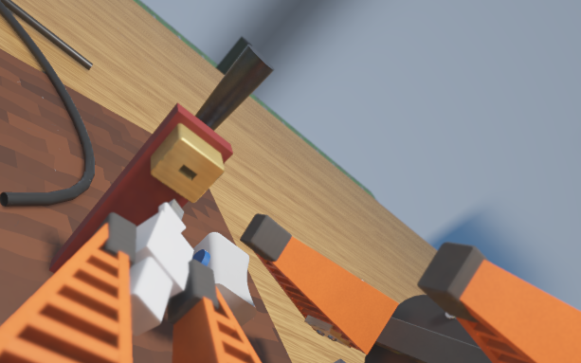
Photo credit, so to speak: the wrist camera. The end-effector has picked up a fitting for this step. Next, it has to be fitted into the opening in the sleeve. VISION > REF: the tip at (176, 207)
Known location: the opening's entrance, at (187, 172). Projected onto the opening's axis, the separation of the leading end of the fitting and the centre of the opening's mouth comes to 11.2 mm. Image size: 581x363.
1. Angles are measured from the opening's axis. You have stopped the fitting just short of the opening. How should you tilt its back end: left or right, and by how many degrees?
Right, 10°
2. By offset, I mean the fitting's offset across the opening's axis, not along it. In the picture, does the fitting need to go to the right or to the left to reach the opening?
It needs to go to the right.
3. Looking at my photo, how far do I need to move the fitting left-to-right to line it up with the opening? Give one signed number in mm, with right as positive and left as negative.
+4.8 mm
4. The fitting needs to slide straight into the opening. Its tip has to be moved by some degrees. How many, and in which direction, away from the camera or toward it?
10 degrees, toward the camera.
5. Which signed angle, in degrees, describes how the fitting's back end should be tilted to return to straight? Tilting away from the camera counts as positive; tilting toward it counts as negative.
+10°
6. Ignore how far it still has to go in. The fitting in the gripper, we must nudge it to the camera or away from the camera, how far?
To the camera, 5.8 mm.
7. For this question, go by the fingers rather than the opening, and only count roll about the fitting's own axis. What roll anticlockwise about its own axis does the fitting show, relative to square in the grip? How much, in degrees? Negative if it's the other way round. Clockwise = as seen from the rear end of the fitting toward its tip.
-15
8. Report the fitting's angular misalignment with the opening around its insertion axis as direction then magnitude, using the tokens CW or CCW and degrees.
CW 13
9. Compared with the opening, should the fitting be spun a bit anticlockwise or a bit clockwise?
anticlockwise
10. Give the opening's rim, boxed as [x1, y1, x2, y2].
[177, 164, 197, 180]
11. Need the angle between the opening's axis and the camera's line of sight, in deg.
29
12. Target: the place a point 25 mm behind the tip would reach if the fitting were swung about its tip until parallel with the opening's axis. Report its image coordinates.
(179, 255)
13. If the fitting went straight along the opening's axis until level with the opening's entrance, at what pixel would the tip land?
(175, 189)
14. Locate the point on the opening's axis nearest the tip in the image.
(189, 190)
